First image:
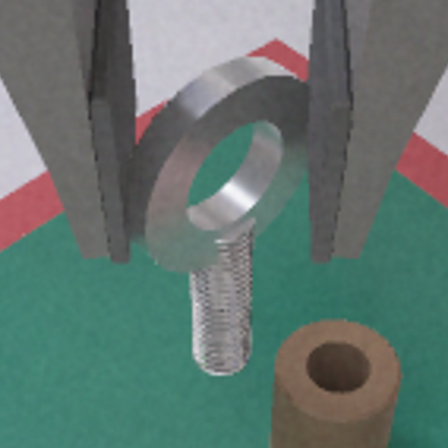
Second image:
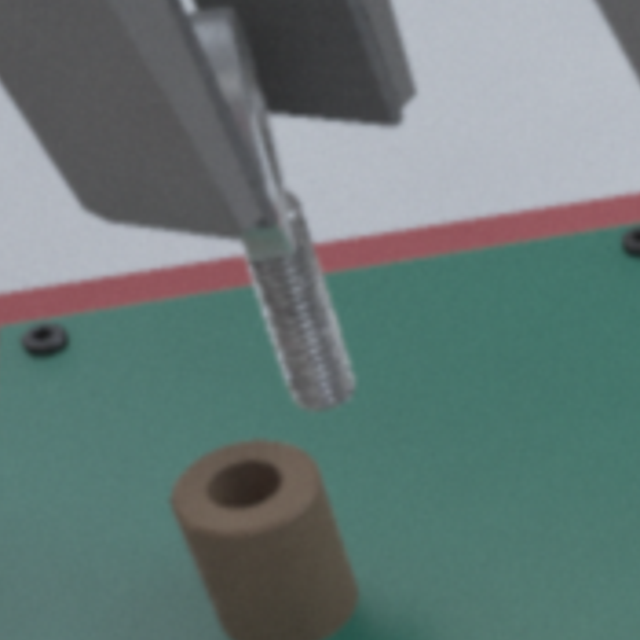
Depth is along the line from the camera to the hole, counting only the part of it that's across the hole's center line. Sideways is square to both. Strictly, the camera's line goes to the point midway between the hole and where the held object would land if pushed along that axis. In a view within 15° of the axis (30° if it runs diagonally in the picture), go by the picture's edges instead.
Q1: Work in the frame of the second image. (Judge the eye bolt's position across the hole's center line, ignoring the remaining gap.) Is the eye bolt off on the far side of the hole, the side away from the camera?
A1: Yes
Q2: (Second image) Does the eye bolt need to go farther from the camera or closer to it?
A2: Closer to the camera, by 7.8 mm.
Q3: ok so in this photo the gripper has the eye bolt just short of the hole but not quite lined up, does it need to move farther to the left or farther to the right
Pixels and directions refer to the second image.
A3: farther to the left
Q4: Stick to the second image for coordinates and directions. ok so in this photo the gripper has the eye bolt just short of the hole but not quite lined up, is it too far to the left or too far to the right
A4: too far to the right
